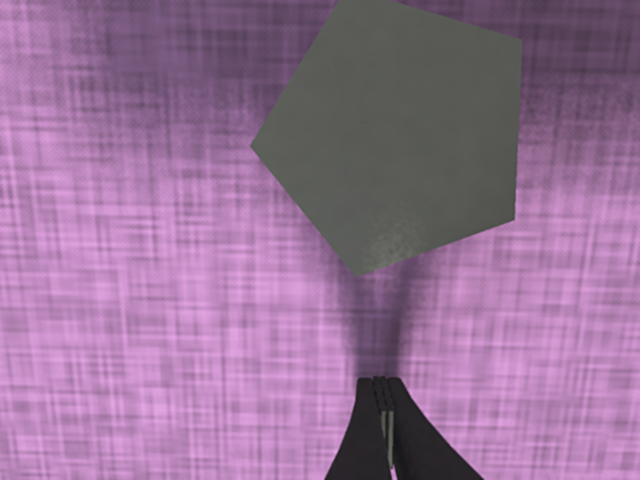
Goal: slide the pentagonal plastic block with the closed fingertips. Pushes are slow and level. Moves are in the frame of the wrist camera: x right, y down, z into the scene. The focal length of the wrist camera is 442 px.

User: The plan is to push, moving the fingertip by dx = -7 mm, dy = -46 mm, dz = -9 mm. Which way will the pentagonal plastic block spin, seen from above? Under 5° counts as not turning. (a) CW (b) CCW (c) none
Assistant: a
